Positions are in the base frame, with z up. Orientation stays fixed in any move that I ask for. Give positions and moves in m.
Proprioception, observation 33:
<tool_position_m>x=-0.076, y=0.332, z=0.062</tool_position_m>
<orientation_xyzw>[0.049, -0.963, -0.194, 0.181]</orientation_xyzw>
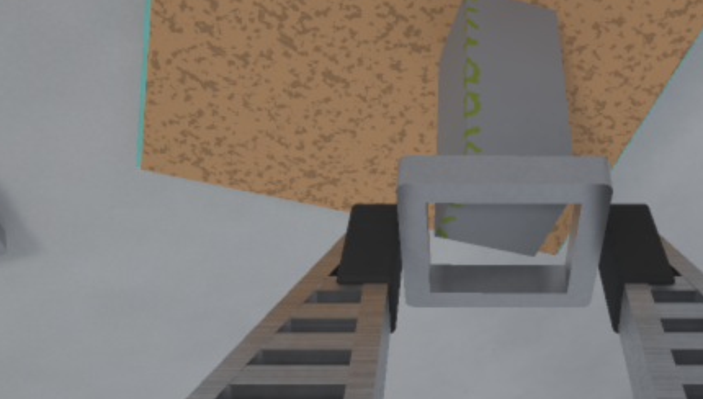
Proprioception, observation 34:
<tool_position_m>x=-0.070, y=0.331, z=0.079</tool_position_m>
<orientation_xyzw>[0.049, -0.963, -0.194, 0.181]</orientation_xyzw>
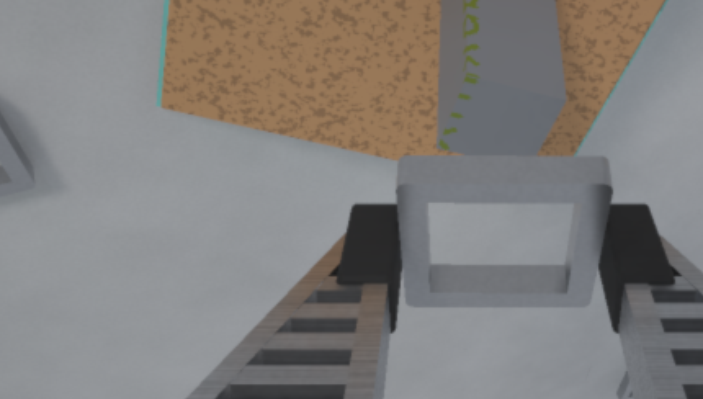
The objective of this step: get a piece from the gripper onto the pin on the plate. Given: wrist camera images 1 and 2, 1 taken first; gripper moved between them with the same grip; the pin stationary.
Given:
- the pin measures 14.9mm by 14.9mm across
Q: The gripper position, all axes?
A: x=-0.070, y=0.331, z=0.079

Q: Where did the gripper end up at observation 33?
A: x=-0.076, y=0.332, z=0.062
